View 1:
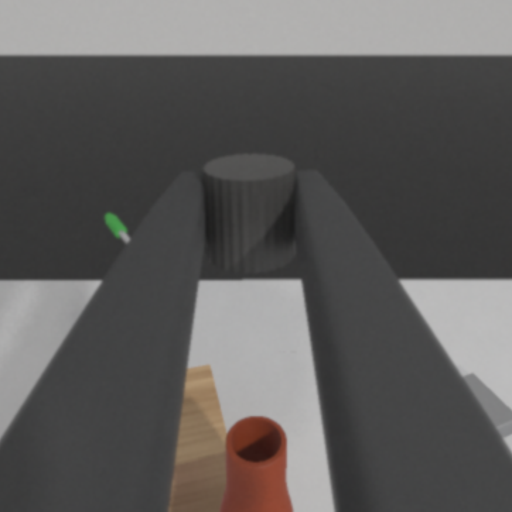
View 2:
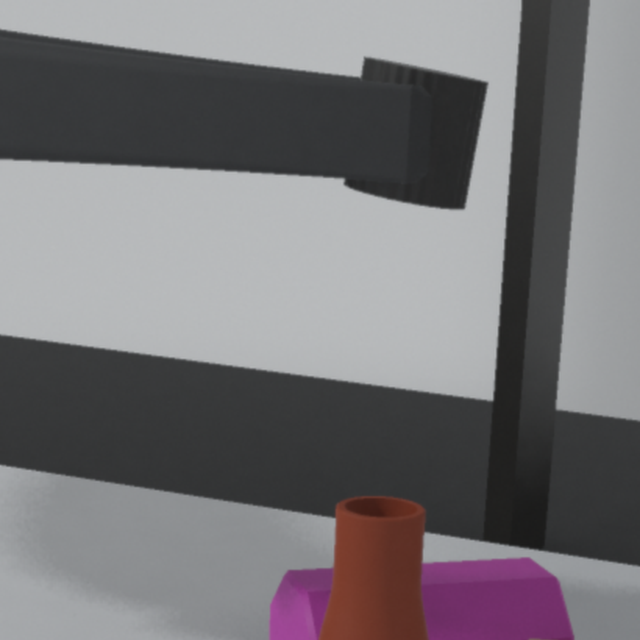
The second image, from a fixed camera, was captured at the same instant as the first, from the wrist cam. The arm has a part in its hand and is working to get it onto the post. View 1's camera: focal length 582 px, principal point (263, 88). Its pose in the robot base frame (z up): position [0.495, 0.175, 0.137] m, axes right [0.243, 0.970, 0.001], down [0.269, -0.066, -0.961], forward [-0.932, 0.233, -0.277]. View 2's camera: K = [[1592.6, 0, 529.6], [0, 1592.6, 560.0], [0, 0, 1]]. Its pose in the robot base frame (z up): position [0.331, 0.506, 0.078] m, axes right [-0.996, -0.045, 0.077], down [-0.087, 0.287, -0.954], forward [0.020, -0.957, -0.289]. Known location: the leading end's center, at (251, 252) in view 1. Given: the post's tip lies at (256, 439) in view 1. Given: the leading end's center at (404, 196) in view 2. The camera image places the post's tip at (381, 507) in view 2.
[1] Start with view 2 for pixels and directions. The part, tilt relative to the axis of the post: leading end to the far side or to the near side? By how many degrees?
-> 1 degree to the far side

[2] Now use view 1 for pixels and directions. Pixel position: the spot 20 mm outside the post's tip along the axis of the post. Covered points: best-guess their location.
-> (256, 382)

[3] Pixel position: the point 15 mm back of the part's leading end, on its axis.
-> (249, 196)

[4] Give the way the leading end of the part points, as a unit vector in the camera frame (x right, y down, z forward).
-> [0.02, 0.99, 0.16]

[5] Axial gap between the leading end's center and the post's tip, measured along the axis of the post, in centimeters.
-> 5.99 cm

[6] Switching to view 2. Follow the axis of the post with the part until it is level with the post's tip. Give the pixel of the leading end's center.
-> (388, 506)

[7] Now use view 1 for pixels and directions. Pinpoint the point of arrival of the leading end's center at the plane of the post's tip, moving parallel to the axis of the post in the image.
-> (251, 437)
